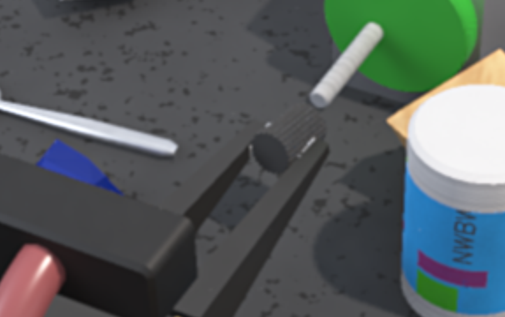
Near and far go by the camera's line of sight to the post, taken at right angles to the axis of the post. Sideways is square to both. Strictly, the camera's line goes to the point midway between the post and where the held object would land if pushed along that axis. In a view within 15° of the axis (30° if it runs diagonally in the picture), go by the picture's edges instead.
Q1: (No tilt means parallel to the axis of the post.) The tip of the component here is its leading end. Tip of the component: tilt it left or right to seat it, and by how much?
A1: Left by 8.9°
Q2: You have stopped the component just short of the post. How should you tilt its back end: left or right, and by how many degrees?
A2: Right, 8.9°
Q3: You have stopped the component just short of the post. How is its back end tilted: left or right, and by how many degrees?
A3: Left, 8.9°
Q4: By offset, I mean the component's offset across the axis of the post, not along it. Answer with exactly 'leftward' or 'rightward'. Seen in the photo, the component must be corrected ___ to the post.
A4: leftward
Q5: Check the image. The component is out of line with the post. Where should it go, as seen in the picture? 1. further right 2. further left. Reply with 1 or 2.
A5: 2
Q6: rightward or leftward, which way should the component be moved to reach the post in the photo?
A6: leftward
